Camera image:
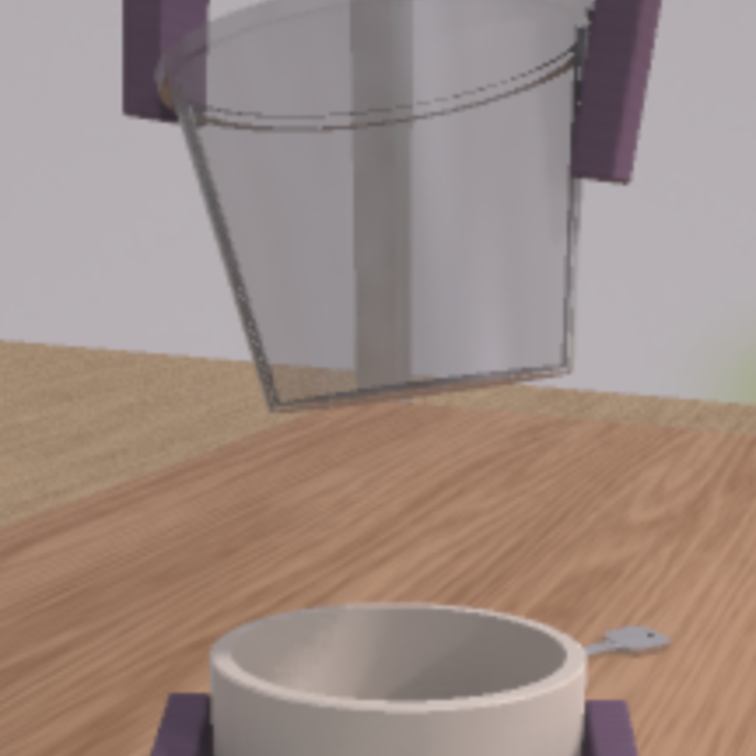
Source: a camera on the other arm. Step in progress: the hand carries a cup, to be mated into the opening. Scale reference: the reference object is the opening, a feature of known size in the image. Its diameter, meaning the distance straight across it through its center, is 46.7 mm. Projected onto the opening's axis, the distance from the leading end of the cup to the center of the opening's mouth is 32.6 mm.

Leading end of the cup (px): (421, 393)
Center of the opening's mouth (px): (399, 648)
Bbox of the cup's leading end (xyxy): [269, 372, 574, 413]
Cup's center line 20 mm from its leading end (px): (402, 242)
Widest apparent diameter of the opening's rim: 337 px
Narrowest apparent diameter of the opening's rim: 93 px
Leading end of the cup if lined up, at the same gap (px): (401, 404)
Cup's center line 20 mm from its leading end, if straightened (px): (423, 240)
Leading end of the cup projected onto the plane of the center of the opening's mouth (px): (418, 616)
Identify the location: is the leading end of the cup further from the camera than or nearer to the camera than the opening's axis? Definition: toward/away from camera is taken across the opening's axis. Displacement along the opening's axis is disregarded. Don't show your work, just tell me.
Further
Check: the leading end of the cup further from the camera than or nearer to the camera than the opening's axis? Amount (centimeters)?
Further, 1.74 cm
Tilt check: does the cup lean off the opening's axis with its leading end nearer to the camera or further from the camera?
Nearer
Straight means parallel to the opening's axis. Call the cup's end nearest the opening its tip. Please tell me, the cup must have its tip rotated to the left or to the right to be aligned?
To the left.
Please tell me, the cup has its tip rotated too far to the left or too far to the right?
Too far to the right.
